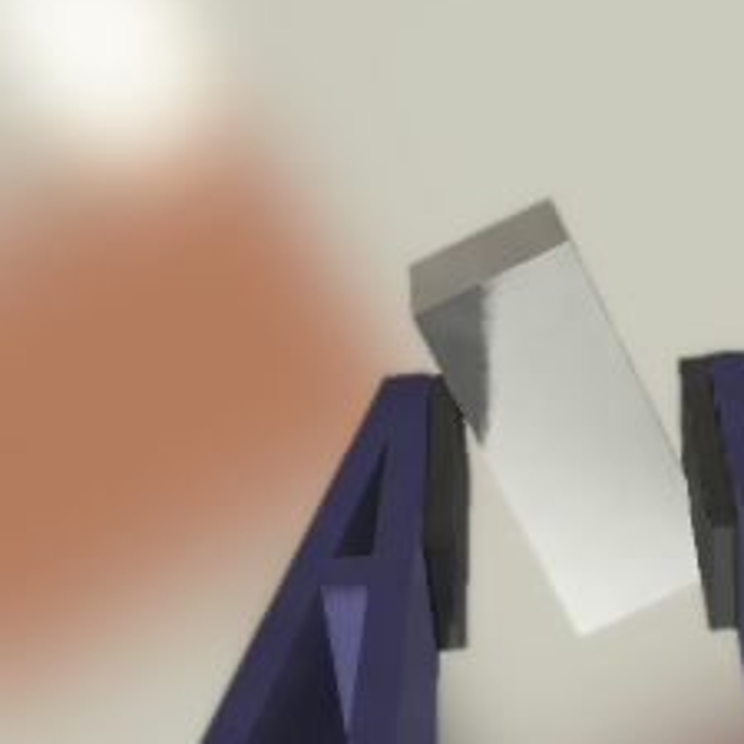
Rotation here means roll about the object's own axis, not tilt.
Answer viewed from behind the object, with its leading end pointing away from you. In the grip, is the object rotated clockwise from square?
no

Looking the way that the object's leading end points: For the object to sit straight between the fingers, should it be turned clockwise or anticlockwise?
clockwise

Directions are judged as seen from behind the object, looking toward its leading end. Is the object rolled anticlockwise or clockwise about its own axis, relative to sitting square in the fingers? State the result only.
anticlockwise
